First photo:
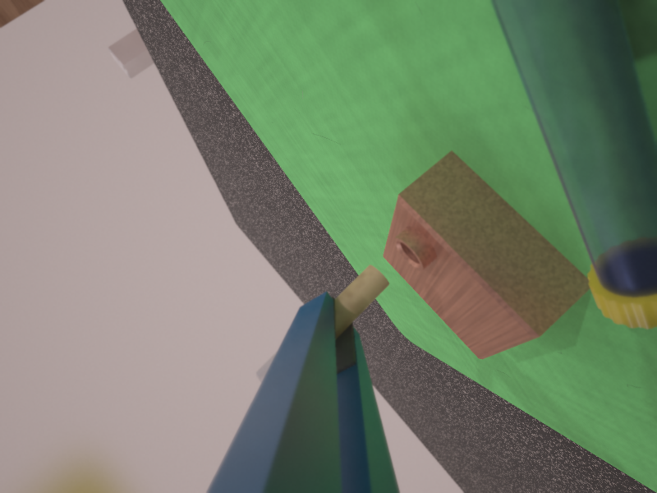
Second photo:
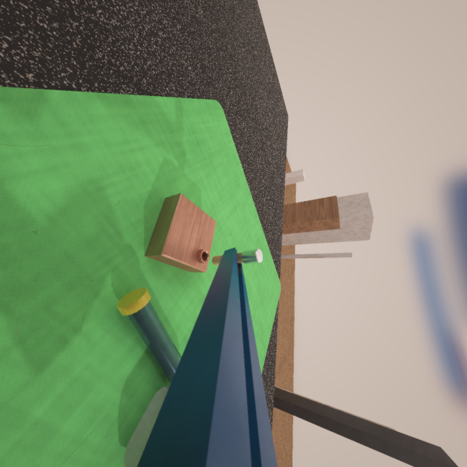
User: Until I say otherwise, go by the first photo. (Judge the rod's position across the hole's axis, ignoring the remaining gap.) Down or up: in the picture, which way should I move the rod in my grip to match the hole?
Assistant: down
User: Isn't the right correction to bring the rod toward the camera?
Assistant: No
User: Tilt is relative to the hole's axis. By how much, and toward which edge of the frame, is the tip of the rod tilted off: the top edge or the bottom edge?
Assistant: 5° toward the top edge
